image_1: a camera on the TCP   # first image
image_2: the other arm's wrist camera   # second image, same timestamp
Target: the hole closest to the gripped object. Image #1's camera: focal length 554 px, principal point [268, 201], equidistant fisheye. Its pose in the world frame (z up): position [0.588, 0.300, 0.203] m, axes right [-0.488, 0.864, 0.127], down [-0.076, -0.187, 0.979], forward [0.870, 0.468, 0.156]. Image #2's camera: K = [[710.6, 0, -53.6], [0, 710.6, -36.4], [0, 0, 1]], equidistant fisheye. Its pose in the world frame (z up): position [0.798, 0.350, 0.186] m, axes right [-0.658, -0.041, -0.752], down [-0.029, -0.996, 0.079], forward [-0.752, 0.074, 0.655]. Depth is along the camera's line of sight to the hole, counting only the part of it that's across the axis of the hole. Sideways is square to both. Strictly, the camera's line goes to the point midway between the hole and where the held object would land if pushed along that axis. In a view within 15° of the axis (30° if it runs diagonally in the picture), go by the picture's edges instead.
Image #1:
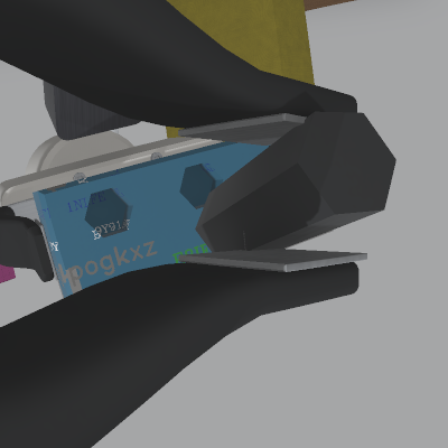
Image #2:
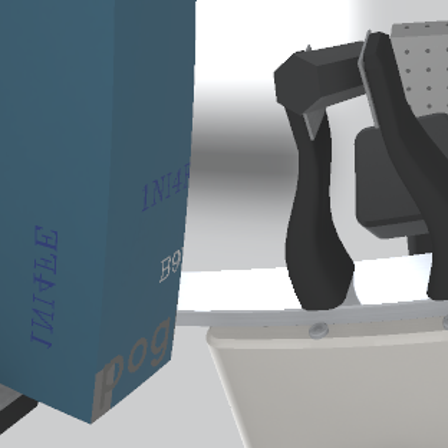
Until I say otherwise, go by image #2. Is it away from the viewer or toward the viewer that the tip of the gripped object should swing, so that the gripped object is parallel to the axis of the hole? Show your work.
Tip at [296, 84]
20 mm back along its center line: [343, 72]
If it were straight, that would be at [323, 71]
The difference has a component of 18.2 px toward the viewer
At about 4.35 px/mm, that's 18.2 / 4.35 = 4.2 mm
Its back end leans asin(4.2 / 20) = 12° that way, so its tip points away from the viewer
So: toward
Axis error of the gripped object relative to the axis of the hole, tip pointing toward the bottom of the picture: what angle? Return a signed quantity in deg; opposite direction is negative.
-7
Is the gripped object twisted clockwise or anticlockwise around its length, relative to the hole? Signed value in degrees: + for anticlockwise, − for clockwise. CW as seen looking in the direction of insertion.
-12
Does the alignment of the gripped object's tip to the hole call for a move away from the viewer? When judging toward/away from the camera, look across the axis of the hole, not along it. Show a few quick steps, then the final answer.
Image #2: tip at [296, 84], hole at [106, 192]
Image #1: tip at [233, 225], hole at [109, 212]
Let g be the gap along the axis, d the offset away from image #2's camera, and s the offset downward in image #2
s ≈ -2.3 mm
In image #2 it looks 42.0 mm out along the axis: 0.6 g - 0.8 d - 0.02 s = 42.0
In image #1 it looks 1.5 mm across the axis (down is positive): 0.98 d - 0.22 s = 1.5
Solving: g = 71.3 mm, d = 1.0 mm
So: no
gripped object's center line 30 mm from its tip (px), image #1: [343, 164]
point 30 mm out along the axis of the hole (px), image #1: [140, 213]
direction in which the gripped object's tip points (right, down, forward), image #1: [-0.43, 0.24, 0.87]
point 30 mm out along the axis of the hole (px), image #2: [220, 137]
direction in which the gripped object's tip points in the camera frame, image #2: [-0.86, 0.00, -0.50]
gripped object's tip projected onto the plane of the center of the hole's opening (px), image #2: [91, 176]
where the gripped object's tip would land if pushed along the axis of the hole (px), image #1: [116, 218]
